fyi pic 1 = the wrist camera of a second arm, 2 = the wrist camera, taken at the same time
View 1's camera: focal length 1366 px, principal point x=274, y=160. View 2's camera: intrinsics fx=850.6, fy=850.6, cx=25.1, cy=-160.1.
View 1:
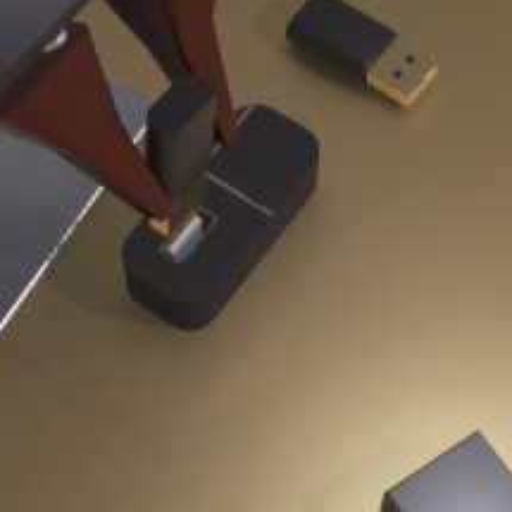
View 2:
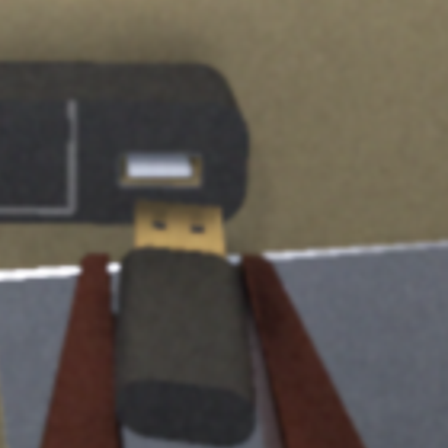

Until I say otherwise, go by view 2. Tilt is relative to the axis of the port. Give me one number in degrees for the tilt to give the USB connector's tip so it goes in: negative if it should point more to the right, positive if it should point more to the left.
+6.5°
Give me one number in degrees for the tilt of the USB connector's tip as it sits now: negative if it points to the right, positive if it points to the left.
-6.5°
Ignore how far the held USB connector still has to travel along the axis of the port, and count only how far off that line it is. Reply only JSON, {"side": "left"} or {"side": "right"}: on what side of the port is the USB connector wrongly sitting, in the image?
{"side": "right"}
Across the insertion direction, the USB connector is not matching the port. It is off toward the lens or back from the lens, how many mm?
Back from the lens, 1.5 mm.
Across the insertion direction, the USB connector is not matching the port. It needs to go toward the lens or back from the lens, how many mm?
Toward the lens, 1.5 mm.
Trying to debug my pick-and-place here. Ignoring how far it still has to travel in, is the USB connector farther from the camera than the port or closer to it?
Farther
